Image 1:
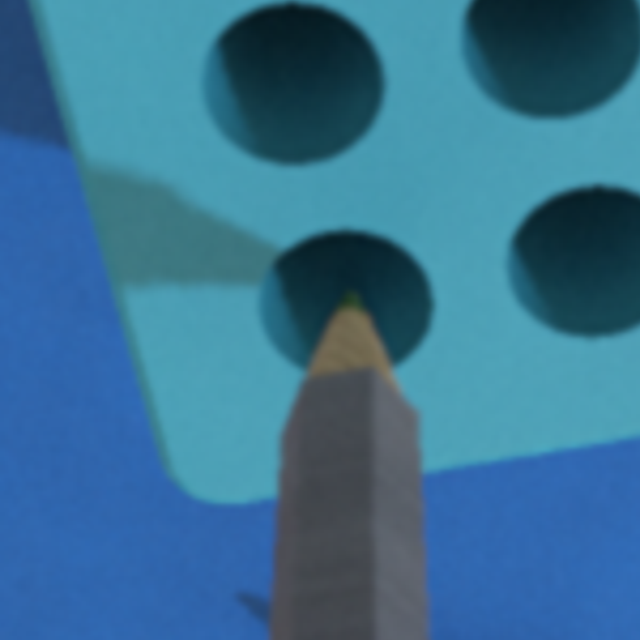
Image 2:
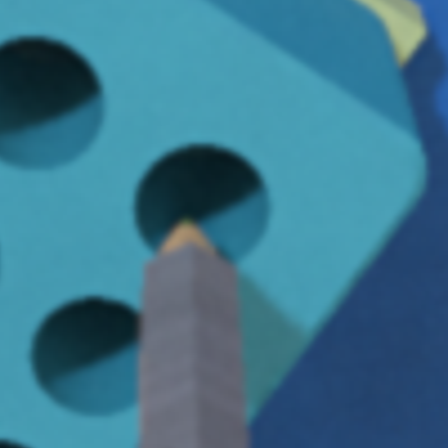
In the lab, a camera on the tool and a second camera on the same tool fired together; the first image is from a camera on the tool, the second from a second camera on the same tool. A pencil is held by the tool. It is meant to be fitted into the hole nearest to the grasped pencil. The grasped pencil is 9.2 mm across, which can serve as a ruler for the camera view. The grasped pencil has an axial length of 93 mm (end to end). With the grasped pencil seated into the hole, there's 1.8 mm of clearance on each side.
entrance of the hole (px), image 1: (346, 305)
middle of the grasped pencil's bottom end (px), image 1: (350, 297)
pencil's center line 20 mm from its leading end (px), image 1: (349, 471)
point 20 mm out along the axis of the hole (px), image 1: (345, 478)
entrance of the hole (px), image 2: (201, 208)
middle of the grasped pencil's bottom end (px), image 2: (187, 224)
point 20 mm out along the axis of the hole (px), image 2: (204, 296)
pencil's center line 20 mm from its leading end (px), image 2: (188, 314)
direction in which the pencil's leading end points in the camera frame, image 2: [0.00, -0.50, 0.87]
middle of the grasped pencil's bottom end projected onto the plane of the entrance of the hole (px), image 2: (187, 218)
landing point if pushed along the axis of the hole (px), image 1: (350, 286)
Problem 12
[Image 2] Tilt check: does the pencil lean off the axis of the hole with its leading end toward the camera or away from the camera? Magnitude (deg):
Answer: 0°
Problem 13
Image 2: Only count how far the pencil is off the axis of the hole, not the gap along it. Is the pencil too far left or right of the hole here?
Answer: left
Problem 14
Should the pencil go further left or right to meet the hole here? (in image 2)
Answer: right
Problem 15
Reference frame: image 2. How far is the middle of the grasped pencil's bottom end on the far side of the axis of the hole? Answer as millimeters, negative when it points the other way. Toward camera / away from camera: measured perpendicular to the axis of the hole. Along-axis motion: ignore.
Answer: 0.9
